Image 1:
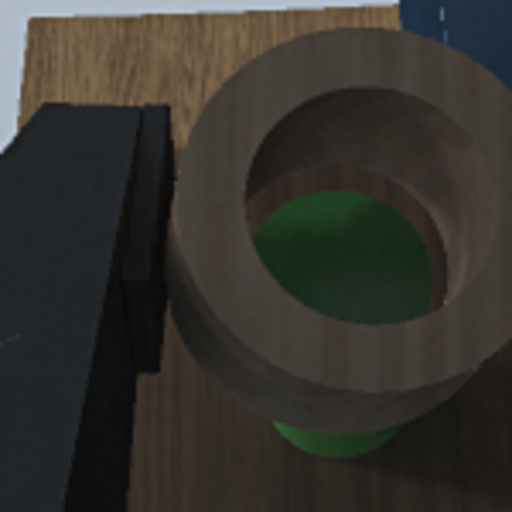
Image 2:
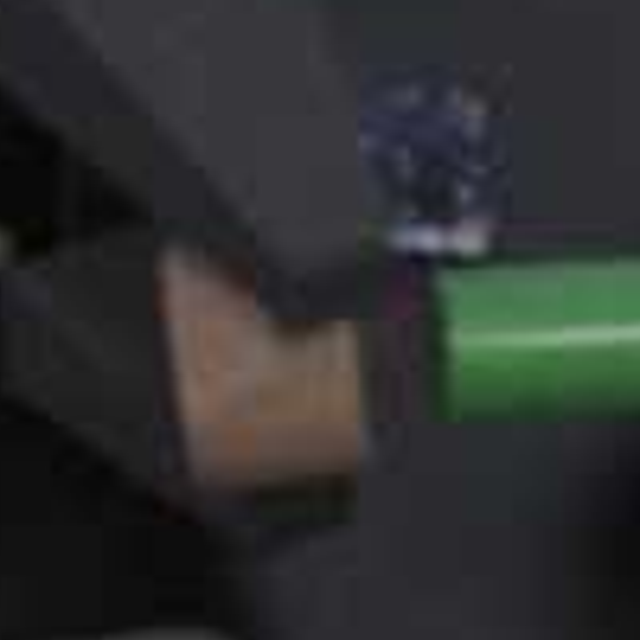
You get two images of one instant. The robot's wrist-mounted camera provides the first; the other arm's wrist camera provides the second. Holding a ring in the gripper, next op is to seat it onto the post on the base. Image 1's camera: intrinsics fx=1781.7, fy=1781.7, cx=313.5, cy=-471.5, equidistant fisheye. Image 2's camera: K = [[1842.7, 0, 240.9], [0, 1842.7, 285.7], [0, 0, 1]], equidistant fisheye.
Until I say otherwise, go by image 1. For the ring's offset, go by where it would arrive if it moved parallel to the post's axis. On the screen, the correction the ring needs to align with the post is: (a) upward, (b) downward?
(a) upward
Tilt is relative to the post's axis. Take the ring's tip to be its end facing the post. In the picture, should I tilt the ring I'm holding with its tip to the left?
No
